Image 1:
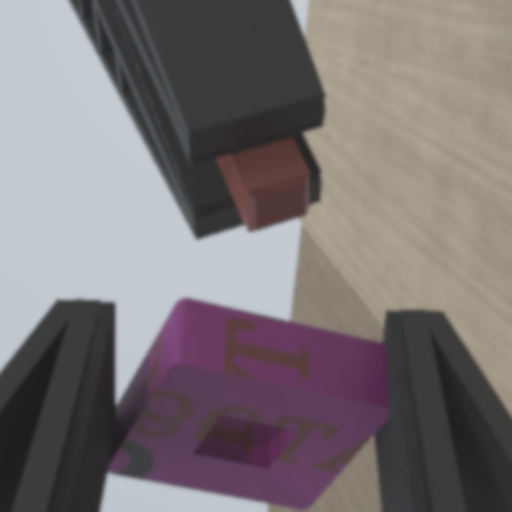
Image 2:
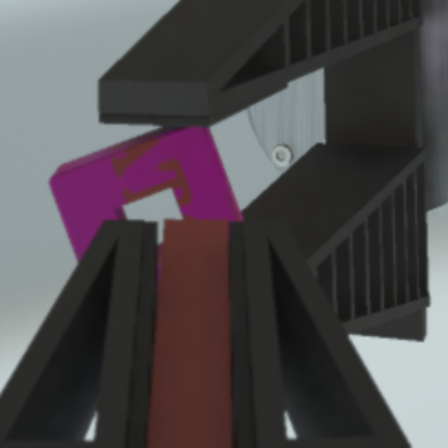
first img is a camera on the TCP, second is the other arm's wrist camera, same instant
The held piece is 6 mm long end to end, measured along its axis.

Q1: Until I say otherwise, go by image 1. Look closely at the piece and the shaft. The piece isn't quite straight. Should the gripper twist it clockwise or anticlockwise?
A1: anticlockwise
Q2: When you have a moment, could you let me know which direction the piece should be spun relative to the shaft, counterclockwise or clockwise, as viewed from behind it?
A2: Counterclockwise
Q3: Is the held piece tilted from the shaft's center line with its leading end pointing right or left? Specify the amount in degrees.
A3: 21° right
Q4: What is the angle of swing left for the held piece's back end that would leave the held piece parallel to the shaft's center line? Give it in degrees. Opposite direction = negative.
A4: -21
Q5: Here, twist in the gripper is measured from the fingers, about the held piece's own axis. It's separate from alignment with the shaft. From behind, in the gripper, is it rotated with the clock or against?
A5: with
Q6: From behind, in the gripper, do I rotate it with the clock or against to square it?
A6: against
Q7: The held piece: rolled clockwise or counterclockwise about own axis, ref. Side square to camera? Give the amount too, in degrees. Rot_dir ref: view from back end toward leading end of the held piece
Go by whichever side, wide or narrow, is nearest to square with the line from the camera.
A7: 19° clockwise
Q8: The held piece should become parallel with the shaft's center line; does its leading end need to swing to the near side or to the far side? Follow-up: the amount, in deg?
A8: 6° to the near side
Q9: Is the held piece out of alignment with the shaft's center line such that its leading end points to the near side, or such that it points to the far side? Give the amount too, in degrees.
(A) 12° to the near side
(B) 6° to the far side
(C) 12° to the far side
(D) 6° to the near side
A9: B
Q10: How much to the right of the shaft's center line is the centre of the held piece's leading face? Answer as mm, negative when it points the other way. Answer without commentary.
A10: -8.5
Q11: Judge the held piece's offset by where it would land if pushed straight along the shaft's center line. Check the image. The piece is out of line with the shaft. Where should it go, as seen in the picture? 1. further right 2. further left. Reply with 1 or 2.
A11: 1
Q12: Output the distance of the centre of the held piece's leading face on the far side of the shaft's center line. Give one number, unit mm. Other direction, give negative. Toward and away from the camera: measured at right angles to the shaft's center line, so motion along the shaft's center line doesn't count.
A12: +3.2
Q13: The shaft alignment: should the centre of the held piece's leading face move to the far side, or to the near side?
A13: near side
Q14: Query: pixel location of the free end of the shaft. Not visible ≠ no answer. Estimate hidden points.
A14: [280, 207]
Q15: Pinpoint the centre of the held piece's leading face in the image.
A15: [248, 375]
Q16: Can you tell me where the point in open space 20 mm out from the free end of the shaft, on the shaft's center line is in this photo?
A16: [365, 392]
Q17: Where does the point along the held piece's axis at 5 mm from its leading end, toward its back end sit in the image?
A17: [245, 429]
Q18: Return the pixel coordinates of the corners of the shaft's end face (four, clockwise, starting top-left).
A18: [255, 198], [305, 183], [305, 216], [255, 231]
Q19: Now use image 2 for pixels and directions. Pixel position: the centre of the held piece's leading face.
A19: [153, 227]
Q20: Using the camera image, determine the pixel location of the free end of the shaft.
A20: [195, 241]
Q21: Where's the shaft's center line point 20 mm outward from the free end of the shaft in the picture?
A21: [198, 133]
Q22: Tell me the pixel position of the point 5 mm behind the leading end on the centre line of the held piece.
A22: [155, 215]
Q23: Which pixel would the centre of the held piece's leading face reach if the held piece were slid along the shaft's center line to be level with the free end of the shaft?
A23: [146, 302]
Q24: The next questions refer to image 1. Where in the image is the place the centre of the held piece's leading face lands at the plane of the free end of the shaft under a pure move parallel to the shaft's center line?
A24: [205, 263]
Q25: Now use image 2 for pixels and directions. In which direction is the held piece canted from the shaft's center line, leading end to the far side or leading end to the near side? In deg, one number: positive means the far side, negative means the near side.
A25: -22
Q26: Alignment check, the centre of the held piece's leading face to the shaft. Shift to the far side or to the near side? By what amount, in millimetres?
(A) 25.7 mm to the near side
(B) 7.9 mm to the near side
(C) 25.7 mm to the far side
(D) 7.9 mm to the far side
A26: B
